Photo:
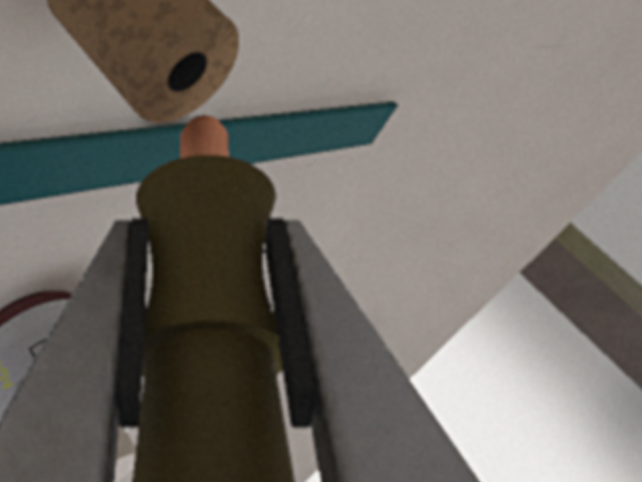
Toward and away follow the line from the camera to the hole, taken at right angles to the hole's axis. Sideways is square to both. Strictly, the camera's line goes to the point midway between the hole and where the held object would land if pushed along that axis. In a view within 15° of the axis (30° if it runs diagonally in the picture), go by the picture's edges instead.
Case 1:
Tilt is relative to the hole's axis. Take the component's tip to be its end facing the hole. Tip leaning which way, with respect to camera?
Away from the camera.
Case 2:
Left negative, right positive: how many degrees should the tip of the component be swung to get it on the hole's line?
-28°
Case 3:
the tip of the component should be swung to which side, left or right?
left
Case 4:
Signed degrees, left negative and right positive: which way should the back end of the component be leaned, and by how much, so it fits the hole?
+28°
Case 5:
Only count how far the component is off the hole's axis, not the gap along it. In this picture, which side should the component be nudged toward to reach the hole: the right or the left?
It should be nudged toward the right.
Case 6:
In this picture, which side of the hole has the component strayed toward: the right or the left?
It has strayed toward the left.
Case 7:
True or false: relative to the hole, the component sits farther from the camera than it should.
True
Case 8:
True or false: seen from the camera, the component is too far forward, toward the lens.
False
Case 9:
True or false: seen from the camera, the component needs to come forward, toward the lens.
True
